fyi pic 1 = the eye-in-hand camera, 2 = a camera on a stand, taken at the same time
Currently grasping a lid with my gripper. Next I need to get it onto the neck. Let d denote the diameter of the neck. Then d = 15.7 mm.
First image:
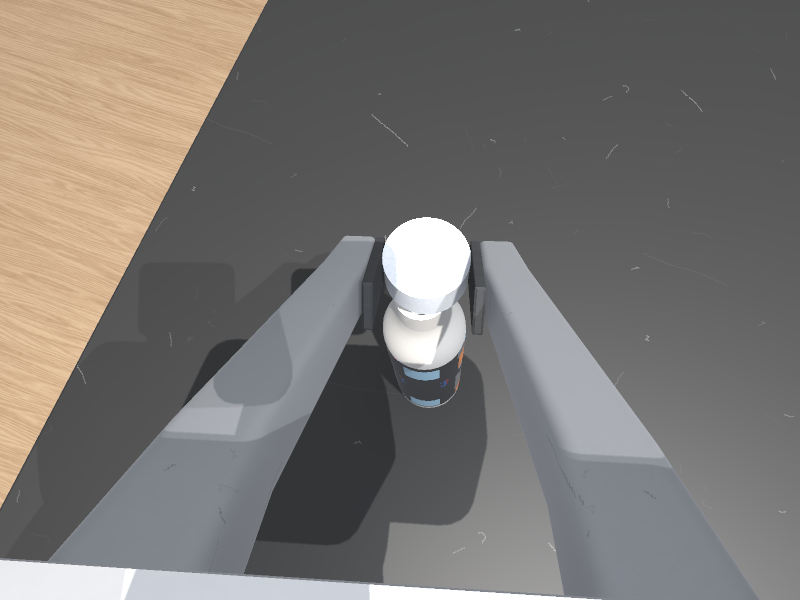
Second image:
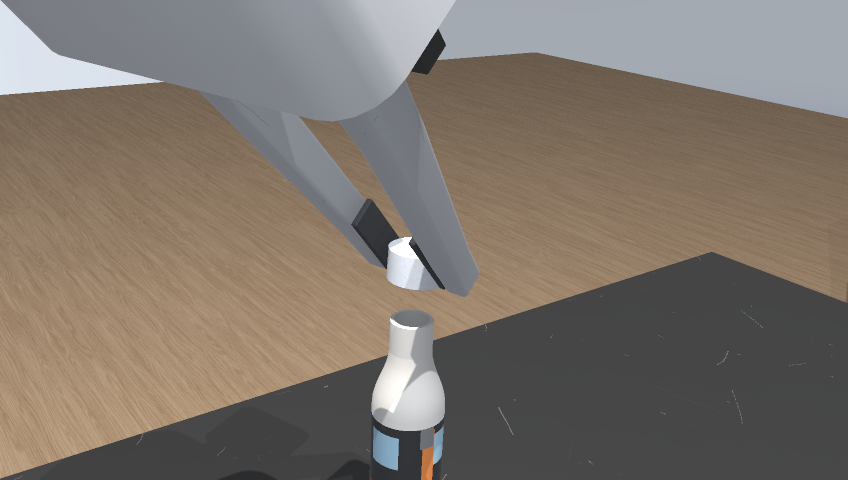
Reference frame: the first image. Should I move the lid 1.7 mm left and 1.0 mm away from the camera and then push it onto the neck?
Yes. It's already straight, so go ahead.
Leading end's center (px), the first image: (426, 275)
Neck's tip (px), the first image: (421, 292)
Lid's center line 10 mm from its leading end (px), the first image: (426, 259)
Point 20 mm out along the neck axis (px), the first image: (418, 267)
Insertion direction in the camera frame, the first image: [0.06, 0.31, 0.95]
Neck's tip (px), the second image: (411, 318)
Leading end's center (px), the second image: (416, 278)
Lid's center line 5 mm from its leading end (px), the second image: (417, 265)
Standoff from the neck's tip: 16.3 mm
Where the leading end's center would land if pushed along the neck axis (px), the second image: (414, 320)
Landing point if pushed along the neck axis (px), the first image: (427, 295)
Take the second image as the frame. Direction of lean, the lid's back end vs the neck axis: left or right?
Right
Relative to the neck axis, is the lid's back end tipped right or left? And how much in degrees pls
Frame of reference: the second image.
Right, 2.1°
